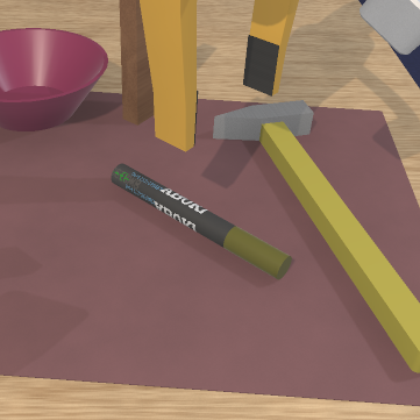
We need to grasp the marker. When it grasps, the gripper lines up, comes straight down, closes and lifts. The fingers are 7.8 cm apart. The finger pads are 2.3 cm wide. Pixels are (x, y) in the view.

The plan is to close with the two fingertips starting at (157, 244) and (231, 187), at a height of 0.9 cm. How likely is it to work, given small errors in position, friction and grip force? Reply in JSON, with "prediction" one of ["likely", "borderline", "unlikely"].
{"prediction": "borderline"}
